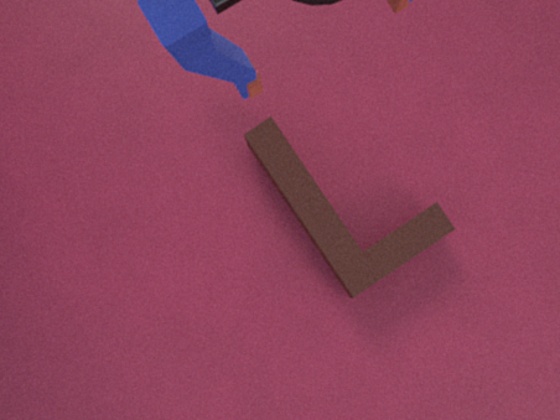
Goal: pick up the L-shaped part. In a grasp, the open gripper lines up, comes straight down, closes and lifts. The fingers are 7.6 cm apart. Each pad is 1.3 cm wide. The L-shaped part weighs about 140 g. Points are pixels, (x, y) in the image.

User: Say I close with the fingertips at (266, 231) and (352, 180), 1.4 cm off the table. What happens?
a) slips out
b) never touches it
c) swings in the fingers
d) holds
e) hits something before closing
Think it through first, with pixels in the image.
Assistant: Way in: clear.
The fingers overlap it by 1.7 cm from their tips.
Width at the pads: 2.4 cm
Once gripped, the pads press on it head-on.
Weight: about 140 g
Center of mass: (340, 220), 2.7 cm horizontally from the middle of where it's gripped
The pads can hold that.
Answer: d
